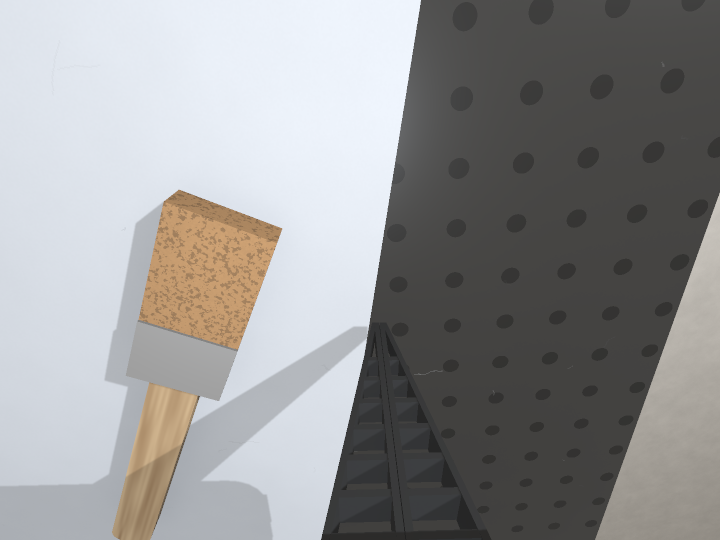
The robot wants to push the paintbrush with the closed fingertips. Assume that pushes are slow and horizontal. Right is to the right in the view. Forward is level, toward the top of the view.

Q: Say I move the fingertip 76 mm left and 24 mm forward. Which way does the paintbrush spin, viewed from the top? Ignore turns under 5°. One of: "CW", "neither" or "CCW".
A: CCW
